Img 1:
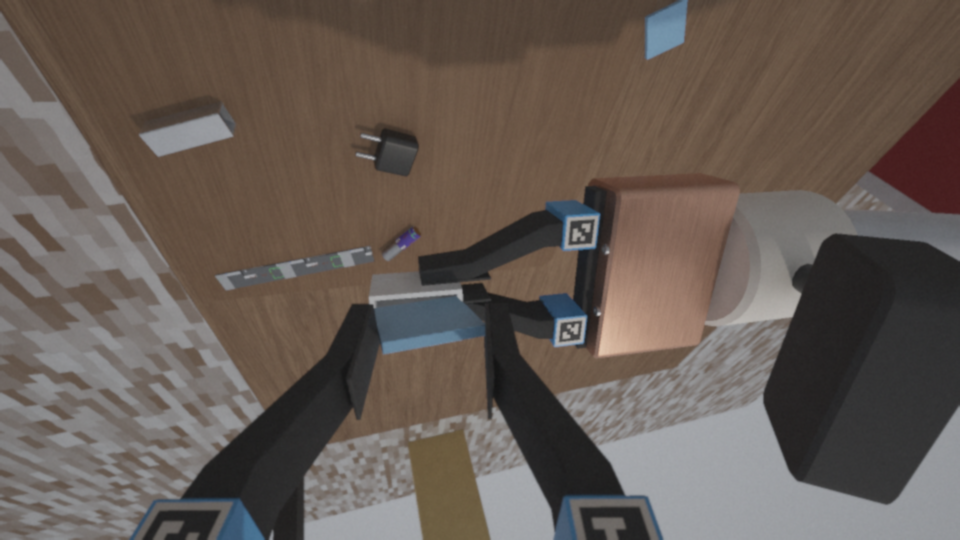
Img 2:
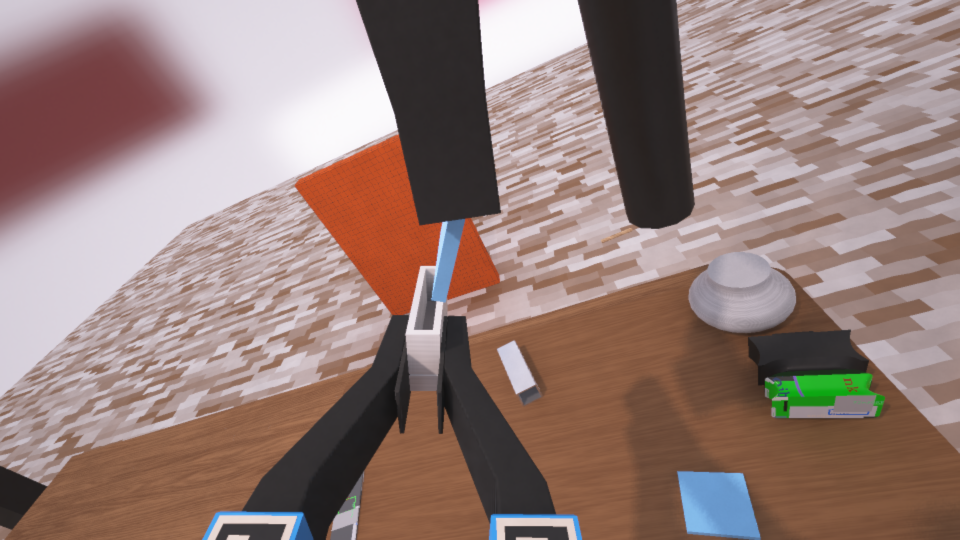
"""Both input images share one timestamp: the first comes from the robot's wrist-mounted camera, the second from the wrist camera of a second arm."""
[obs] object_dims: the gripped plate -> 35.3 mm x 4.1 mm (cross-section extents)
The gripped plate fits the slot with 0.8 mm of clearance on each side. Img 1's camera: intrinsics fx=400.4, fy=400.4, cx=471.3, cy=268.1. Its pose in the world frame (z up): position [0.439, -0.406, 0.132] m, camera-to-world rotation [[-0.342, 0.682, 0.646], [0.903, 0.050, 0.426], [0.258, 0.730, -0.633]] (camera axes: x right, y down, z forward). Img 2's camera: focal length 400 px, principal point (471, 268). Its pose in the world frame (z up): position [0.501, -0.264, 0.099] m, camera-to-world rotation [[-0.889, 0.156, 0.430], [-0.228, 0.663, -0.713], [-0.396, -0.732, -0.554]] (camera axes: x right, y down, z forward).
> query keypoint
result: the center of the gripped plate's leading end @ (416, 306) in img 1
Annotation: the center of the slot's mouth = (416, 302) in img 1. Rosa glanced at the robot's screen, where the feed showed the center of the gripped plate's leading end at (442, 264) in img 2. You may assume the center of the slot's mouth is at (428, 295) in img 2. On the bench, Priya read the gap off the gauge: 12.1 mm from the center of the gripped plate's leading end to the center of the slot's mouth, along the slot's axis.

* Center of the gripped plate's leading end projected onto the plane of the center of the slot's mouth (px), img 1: (415, 293)
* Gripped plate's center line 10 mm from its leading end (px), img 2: (447, 239)
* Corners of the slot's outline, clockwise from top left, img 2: (425, 268), (440, 268), (433, 329), (413, 329)
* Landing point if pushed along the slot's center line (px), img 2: (443, 295)
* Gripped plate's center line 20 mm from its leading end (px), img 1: (425, 322)
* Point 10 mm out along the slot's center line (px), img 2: (427, 270)
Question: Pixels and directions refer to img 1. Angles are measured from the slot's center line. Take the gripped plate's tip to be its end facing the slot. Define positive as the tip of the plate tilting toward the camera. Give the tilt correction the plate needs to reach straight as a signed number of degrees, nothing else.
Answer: 11
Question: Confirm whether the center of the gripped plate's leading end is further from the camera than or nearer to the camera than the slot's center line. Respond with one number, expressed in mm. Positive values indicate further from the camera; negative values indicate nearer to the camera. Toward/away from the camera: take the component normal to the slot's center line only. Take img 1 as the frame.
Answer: -4.9
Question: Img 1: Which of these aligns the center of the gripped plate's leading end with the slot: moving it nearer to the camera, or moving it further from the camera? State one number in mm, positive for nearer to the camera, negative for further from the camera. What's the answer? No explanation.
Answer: -4.9
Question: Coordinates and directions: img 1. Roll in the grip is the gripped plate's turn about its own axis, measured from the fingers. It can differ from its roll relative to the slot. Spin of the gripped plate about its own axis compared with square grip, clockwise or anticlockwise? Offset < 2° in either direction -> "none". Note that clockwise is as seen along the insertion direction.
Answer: Anticlockwise
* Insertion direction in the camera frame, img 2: [-0.02, 0.87, 0.50]
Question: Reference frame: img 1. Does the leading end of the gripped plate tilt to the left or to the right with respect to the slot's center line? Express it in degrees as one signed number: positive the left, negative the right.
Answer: 9
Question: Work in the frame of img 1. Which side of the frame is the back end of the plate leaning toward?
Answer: Right
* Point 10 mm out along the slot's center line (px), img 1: (417, 314)
